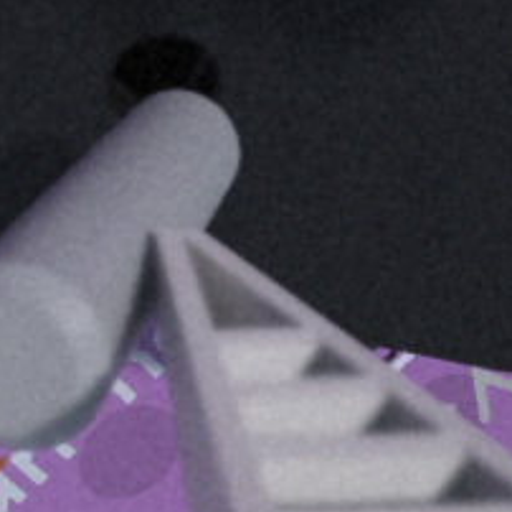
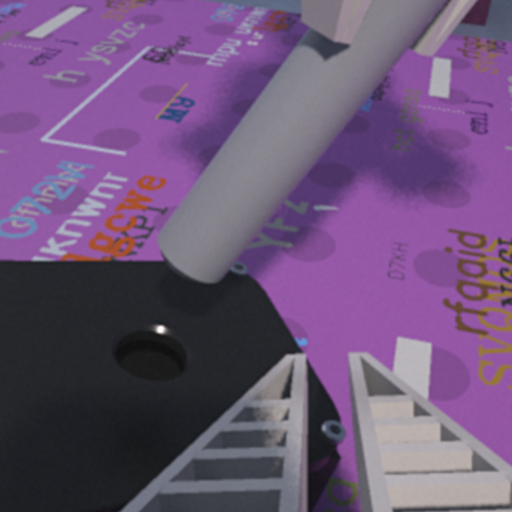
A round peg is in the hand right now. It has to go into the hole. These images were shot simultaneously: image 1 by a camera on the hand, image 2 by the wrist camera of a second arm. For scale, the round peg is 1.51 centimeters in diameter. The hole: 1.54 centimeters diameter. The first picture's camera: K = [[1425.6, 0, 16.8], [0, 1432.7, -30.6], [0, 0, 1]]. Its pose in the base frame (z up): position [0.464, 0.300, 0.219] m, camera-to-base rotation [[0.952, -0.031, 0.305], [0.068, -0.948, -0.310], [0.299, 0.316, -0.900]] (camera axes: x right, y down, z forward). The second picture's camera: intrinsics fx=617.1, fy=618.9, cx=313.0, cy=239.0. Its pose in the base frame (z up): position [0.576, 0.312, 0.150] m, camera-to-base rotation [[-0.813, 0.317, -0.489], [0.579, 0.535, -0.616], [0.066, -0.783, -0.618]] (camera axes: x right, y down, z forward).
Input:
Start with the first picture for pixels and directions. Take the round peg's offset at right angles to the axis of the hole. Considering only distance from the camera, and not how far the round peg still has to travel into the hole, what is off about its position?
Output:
It is too close to the camera
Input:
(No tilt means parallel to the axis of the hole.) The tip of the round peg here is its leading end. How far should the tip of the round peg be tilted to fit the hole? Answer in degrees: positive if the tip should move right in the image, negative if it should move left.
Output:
-14°
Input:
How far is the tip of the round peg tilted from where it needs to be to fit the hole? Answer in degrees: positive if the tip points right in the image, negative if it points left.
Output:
+14°
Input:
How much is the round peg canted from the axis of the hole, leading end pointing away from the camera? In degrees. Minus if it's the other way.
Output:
13
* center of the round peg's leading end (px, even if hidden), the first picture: [181, 146]
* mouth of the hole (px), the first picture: [163, 89]
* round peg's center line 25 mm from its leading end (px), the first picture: [140, 198]
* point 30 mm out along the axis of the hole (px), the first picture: [187, 173]
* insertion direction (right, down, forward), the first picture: [0.00, -0.27, 0.96]
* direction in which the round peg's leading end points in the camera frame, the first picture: [0.29, -0.11, 0.95]
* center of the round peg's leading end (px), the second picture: [185, 262]
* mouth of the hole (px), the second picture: [152, 351]
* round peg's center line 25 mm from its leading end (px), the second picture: [260, 165]
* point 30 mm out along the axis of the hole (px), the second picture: [185, 238]
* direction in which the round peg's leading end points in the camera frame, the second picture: [-0.61, 0.72, 0.33]
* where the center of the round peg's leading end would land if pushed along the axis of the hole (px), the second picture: [157, 356]
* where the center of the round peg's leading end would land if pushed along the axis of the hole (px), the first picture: [161, 78]
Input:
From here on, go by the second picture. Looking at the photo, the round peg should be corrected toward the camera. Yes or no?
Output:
No
